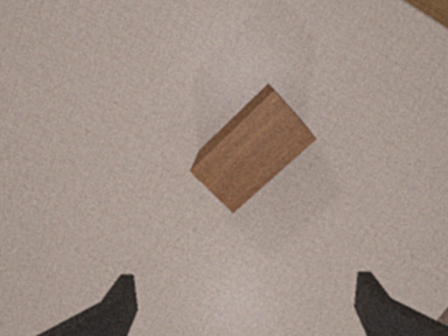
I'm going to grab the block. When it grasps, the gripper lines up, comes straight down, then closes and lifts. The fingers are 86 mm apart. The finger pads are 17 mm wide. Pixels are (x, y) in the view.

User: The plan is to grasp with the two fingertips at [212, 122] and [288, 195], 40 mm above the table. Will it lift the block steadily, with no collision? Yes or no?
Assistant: Yes
